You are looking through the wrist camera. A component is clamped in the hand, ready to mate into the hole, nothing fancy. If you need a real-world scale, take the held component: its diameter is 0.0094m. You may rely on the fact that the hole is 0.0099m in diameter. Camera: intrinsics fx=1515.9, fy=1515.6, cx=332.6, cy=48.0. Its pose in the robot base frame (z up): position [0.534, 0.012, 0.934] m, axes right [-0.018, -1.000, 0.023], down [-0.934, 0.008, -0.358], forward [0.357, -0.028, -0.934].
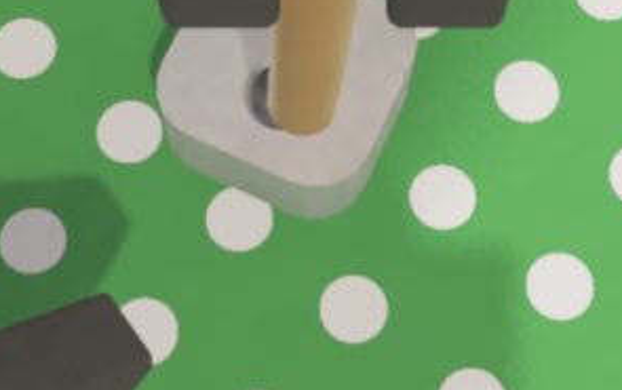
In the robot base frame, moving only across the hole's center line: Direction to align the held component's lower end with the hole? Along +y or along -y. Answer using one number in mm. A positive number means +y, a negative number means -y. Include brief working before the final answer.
Move right ≈ -2.8 mm, along [0.00, -1.00, 0.00]
Move farther from the camera ≈ 8.9 mm, along [1.00, 0.00, 0.00]
y: -2.8 × -1.0 + 8.9 × 0.0 = 2.8 mm
Answer: 2.8
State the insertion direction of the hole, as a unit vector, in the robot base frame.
[0.00, 0.00, -1.00]
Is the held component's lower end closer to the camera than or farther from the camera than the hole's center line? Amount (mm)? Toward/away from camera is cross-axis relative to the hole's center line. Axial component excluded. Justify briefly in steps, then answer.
Bottom at (303, 102), hole at (282, 92)
Gap along the axis ≈ 21.5 mm
Pushed straight in, it lands at (302, 150)
Its miss has a component of 58.0 px closer to the camera
Scale that way ≈ 6.48 px/mm
Offset = 58.0 / 6.48 = 9.0 mm
Answer: 9.0 mm closer
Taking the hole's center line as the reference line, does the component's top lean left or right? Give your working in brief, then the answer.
Bottom at (303, 102)
30 mm back along its center line: (313, 17)
If it were straight, that would be at (304, 17)
The difference has a component of 9.3 px right
At about 8.78 px/mm, that's 9.3 / 8.78 = 1.1 mm
Its top leans asin(1.1 / 30) = 2° that way, so its bottom points left
Answer: Right
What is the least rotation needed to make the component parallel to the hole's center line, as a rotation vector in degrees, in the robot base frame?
[-2, 0, 0]
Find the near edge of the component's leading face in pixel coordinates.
(303, 136)
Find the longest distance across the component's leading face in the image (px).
71
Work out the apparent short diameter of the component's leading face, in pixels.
67
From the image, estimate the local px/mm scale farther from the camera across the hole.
6.4
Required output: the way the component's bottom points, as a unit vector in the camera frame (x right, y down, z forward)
[-0.06, 0.36, 0.93]
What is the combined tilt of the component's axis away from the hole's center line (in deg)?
2
